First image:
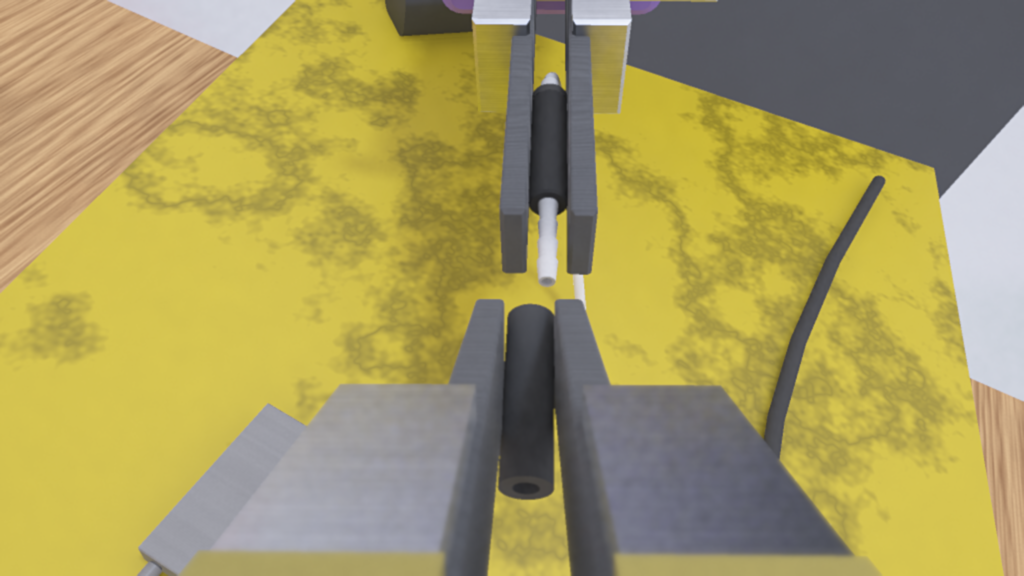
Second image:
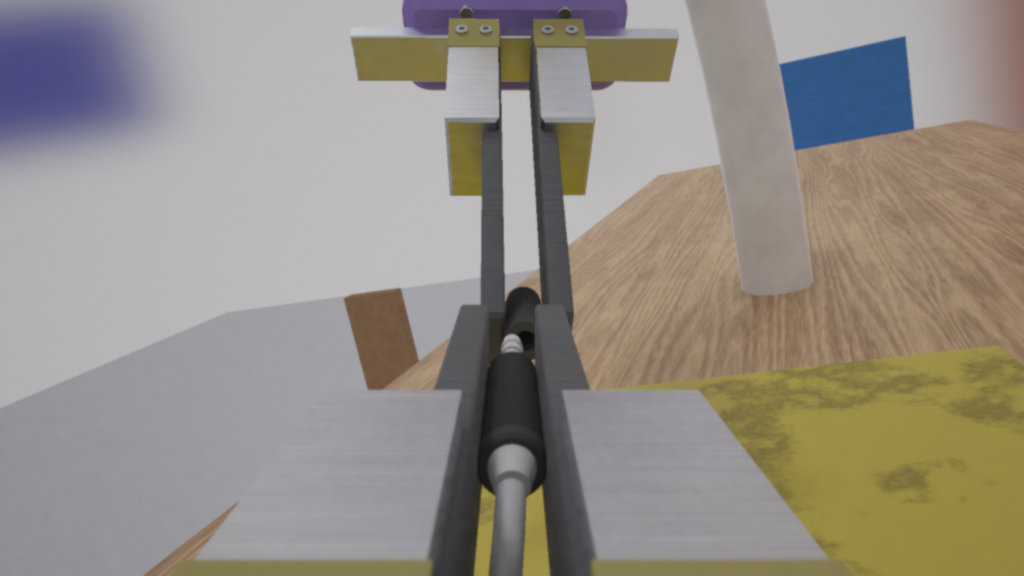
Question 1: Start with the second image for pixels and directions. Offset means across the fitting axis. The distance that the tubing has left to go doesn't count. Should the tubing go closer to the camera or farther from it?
Closer

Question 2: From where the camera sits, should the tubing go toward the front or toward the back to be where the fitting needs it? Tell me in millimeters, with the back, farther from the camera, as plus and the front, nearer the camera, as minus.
-2 mm

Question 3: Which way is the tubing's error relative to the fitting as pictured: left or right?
Right
